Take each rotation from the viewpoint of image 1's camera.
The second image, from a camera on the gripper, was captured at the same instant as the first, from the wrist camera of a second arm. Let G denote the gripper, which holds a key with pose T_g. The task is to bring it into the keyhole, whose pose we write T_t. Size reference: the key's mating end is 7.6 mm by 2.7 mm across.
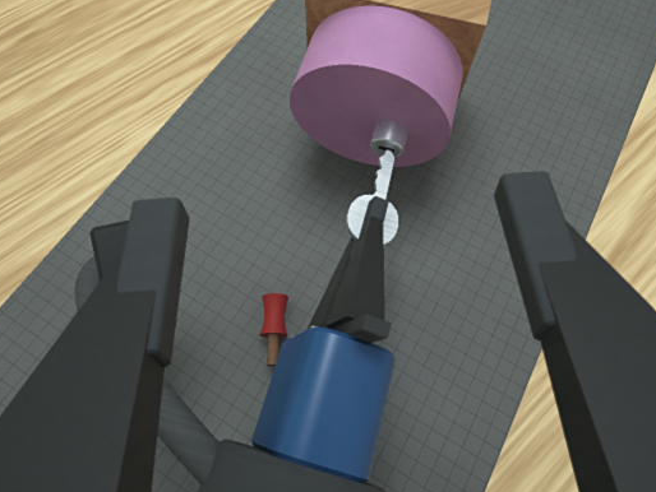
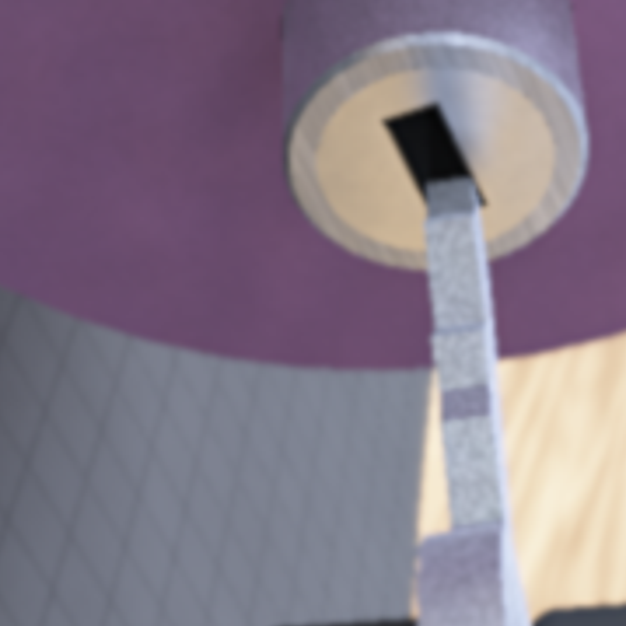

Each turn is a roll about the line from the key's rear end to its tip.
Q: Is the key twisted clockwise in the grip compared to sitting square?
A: No

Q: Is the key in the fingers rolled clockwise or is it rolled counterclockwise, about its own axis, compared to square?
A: Counterclockwise
